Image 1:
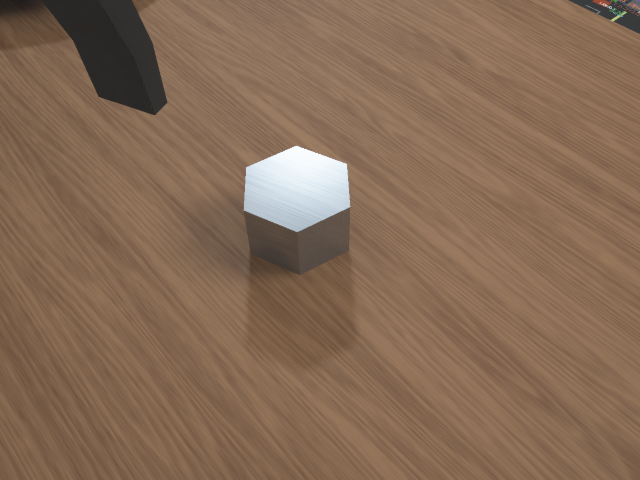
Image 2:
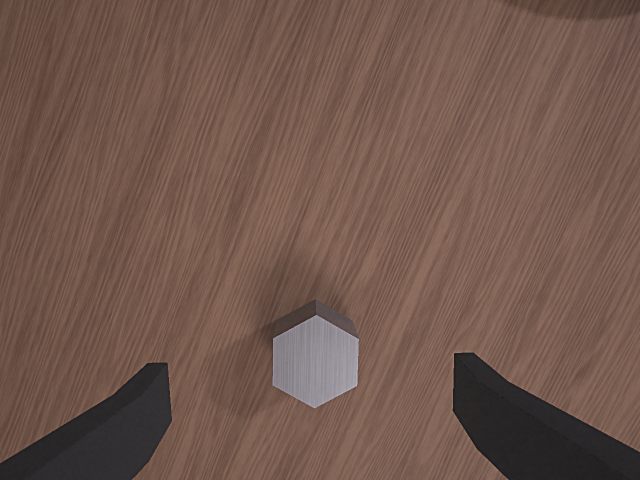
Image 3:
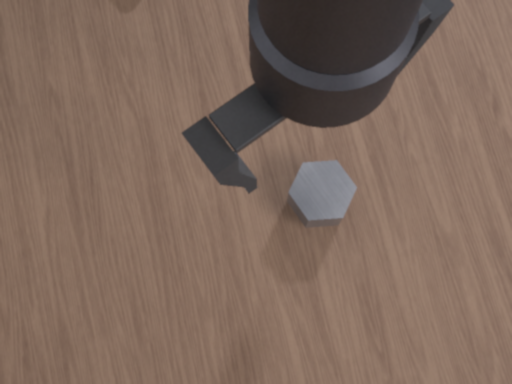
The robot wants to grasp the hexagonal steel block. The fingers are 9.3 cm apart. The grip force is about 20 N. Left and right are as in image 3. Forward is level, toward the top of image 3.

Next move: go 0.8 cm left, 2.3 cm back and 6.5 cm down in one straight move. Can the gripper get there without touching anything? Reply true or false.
true
